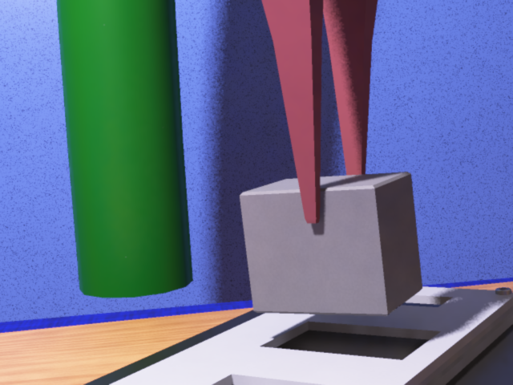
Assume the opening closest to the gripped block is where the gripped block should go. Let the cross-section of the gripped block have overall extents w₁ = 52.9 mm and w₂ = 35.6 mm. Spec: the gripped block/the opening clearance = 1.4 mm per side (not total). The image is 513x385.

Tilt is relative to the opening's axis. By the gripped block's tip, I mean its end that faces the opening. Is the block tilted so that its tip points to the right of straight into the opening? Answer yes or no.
yes
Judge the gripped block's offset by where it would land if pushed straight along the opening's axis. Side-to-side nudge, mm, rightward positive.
4 mm
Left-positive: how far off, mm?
4 mm
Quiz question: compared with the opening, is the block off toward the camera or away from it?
Away from it
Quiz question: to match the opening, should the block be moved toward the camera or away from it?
Toward it
